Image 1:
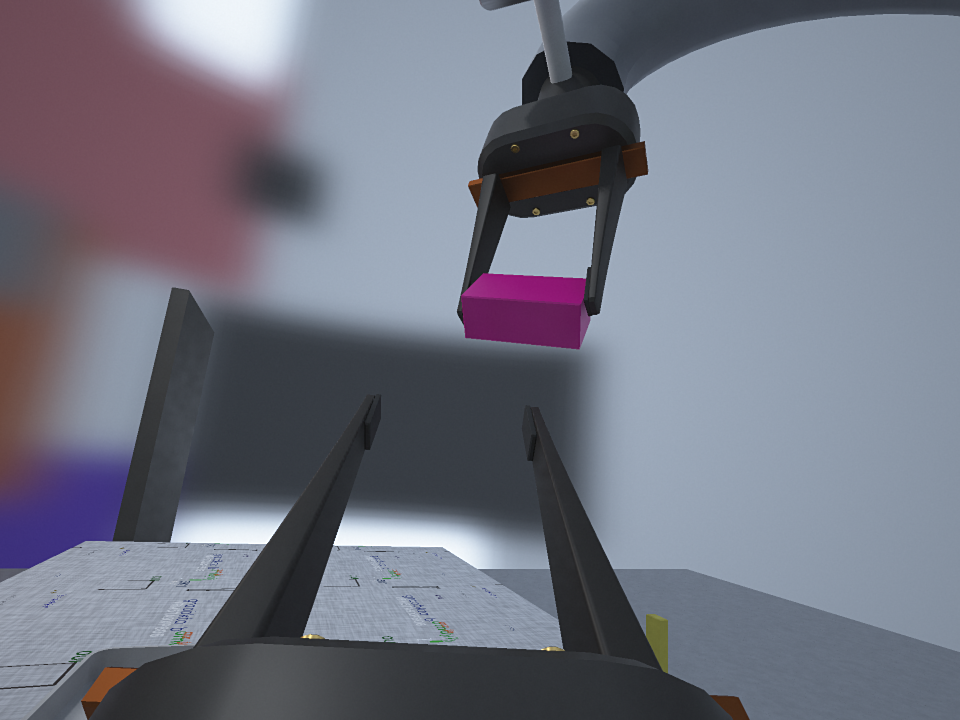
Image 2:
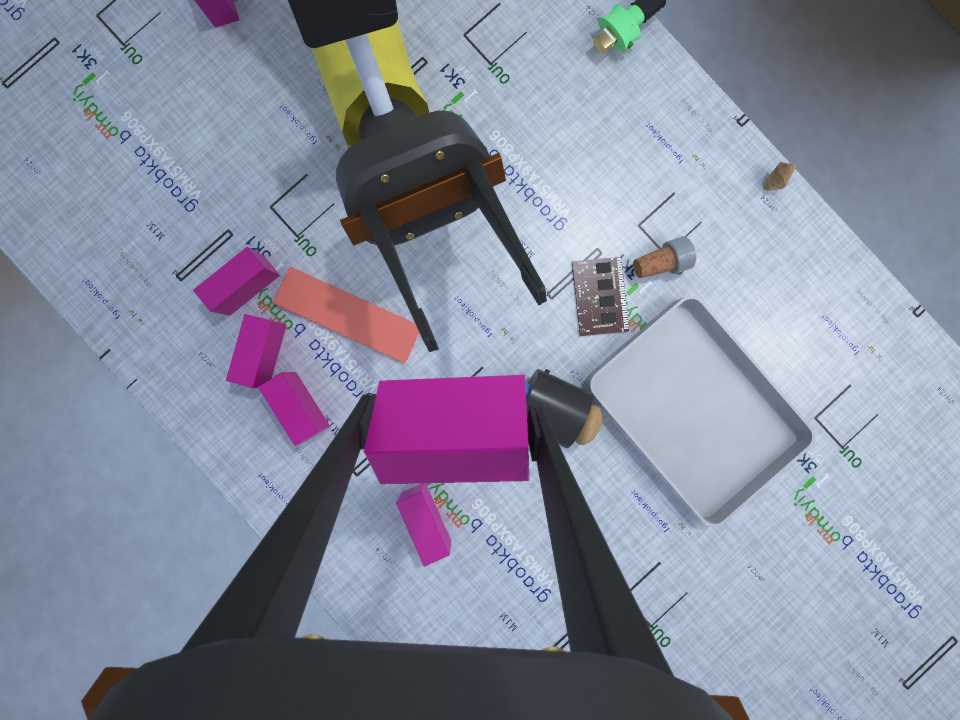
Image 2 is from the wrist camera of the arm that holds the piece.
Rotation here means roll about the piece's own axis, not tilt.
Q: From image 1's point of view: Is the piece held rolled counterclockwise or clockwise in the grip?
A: Clockwise
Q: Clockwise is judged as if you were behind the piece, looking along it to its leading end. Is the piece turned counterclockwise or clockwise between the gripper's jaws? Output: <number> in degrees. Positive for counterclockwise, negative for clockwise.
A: 10
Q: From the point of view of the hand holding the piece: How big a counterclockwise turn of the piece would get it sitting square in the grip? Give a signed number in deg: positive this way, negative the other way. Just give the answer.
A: -10
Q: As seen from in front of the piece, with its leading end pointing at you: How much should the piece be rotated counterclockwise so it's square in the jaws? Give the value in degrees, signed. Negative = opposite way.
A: 10
